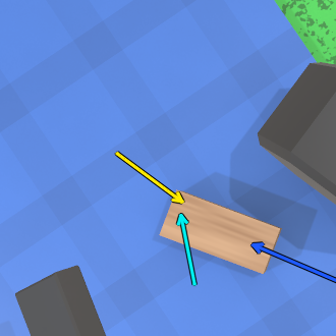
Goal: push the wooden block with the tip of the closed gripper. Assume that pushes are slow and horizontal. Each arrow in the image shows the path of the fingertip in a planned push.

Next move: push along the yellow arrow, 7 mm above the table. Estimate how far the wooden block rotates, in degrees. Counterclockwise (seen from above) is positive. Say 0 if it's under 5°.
0
